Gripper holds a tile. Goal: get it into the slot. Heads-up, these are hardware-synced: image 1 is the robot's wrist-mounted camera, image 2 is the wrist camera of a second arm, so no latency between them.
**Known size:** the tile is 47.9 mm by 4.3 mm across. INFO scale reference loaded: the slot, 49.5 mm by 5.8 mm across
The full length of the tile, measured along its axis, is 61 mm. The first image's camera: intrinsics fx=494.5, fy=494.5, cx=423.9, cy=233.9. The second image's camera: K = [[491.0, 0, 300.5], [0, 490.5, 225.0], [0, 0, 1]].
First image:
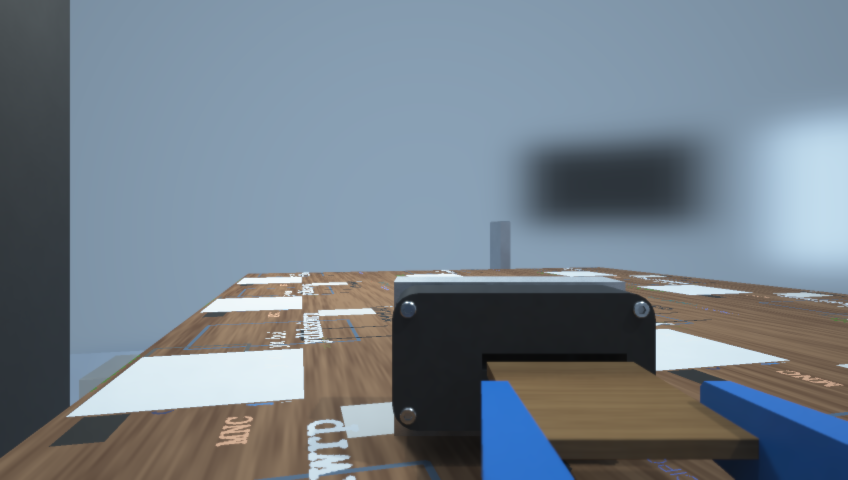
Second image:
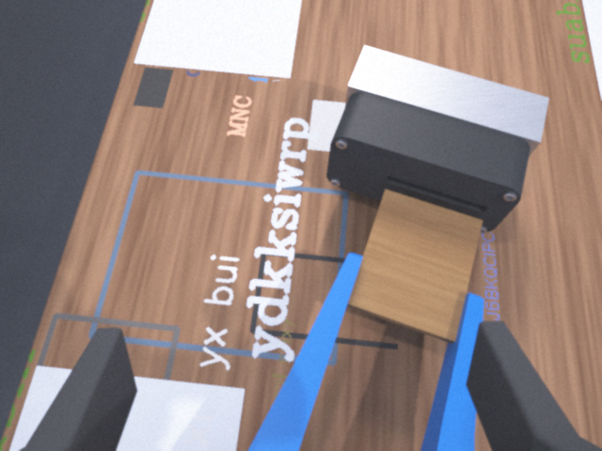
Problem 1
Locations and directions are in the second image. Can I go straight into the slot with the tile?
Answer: Yes. It's lined up and straight, so guide it straight in.
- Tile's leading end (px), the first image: (560, 368)
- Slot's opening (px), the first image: (554, 362)
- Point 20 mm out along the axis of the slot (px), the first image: (572, 379)
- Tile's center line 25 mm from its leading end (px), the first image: (584, 393)
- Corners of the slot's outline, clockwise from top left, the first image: (482, 353), (627, 353), (627, 370), (482, 370)
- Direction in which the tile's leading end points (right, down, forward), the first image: [0.00, 0.00, 1.00]
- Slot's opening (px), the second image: (435, 194)
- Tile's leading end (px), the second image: (432, 206)
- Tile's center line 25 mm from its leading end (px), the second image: (419, 251)
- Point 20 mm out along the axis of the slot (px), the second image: (426, 229)
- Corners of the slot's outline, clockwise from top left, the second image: (388, 175), (488, 207), (483, 212), (386, 181)
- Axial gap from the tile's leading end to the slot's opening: 0.0069 m
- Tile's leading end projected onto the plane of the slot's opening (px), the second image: (435, 194)
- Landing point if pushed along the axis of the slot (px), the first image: (554, 363)
